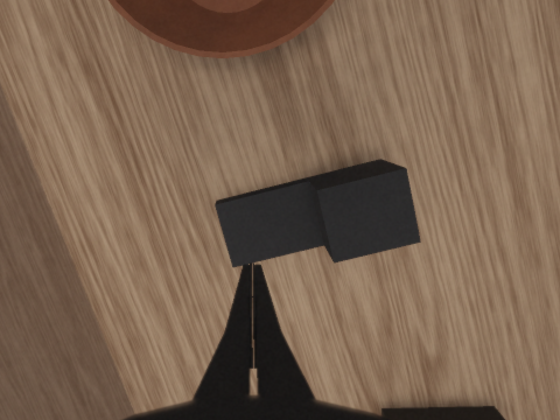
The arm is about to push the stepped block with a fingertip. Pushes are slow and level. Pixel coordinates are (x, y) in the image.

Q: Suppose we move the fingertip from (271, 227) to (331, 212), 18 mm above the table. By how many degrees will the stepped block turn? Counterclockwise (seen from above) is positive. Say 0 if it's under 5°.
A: 0
